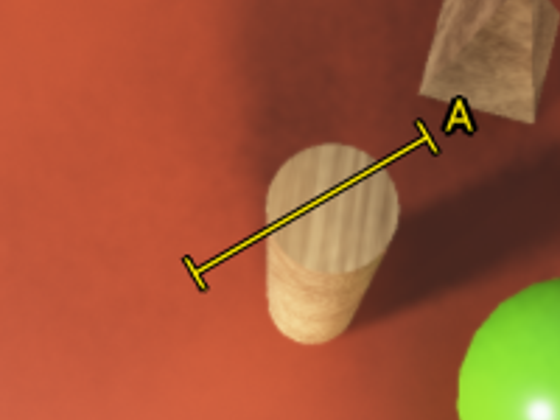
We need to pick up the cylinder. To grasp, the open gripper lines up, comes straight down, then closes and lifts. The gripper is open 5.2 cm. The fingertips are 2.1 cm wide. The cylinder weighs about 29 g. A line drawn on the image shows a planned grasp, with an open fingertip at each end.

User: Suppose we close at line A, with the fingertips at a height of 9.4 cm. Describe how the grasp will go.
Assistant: It's held firmly, and lifts cleanly.
